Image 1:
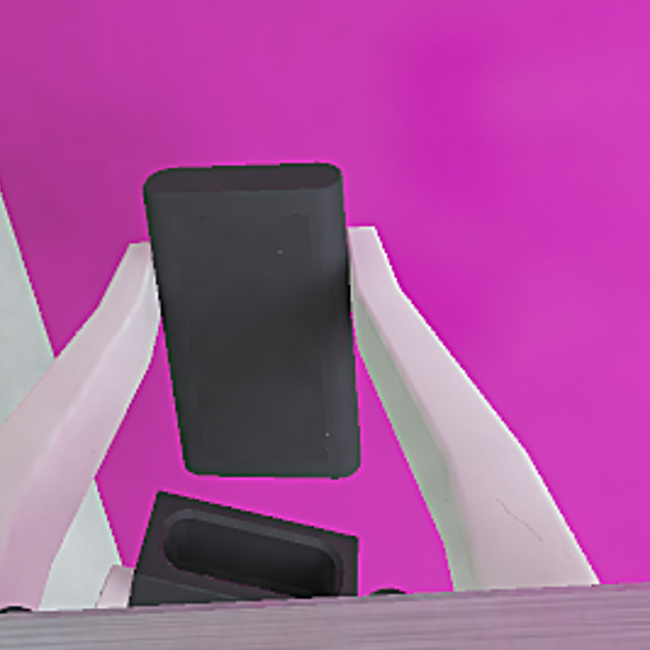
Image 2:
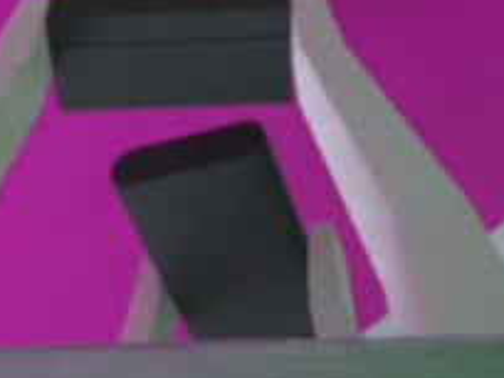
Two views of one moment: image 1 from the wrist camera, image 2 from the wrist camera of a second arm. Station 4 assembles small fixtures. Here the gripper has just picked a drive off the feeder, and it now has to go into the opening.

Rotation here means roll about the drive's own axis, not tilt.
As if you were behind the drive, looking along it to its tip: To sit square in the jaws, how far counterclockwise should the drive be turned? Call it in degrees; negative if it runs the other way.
6

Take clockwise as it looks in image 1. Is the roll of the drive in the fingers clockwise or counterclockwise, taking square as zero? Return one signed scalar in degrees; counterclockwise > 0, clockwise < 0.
-6

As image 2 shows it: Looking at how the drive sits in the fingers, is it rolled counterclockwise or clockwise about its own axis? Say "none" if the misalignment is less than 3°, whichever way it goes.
counterclockwise

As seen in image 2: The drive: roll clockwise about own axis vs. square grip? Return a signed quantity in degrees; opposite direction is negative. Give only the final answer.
-6
